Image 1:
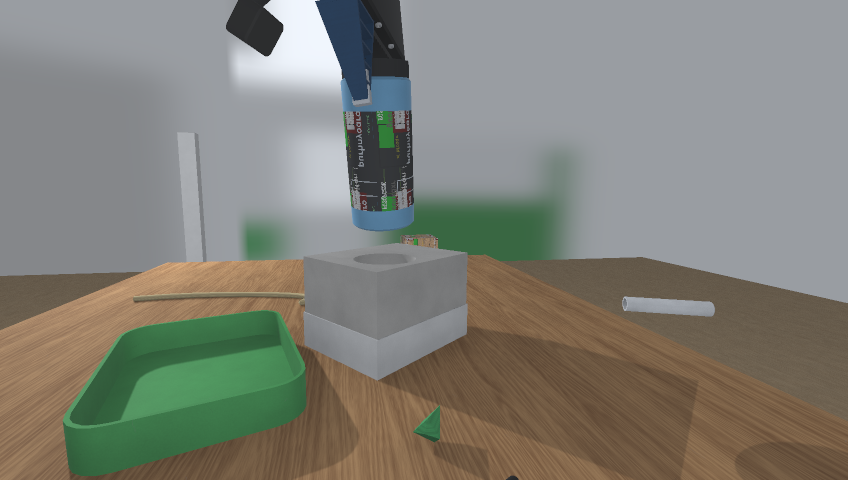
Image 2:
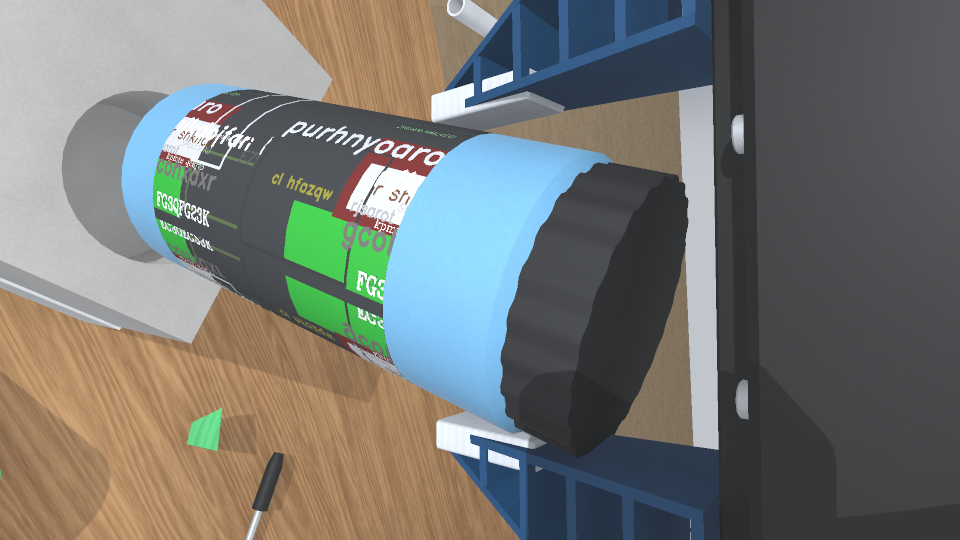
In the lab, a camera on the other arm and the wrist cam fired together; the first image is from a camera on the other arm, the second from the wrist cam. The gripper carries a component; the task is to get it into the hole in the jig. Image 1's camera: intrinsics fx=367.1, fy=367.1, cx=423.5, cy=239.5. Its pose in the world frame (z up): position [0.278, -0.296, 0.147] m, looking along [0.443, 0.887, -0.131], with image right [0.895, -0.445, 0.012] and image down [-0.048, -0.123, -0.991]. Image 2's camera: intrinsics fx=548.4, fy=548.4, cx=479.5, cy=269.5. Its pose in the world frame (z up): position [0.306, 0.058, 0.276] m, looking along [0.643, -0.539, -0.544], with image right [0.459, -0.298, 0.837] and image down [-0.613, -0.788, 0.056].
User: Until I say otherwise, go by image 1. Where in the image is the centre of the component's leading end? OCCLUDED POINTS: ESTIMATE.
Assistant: [383, 222]
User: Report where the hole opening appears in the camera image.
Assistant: [384, 258]
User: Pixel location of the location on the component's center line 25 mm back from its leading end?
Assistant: [382, 194]
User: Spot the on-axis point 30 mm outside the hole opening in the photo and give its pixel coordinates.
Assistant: [384, 225]
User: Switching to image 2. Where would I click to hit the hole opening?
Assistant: [162, 179]
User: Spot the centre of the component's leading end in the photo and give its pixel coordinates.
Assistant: [218, 179]
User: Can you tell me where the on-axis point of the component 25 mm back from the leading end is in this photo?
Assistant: [270, 196]
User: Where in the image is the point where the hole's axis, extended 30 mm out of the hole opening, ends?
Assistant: [214, 176]
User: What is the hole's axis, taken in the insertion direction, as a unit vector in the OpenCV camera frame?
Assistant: [-0.84, -0.06, 0.54]
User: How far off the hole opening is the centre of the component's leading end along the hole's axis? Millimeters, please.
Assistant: 33.4 mm
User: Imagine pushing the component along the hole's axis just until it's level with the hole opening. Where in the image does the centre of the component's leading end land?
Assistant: [160, 182]
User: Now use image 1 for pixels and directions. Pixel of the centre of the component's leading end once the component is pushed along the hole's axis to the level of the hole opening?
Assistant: [383, 258]
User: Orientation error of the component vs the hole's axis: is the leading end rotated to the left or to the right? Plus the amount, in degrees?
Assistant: 2.8° right
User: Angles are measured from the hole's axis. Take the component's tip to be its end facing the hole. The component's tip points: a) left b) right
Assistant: b
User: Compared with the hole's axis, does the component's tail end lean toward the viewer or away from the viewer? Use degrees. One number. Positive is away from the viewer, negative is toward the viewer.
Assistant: -12.7
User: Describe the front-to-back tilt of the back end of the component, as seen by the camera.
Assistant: Leaning toward the camera
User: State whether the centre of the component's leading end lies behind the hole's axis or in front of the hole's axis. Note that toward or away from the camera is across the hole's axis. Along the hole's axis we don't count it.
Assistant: In front
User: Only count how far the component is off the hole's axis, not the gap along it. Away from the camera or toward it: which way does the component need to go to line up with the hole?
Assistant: away
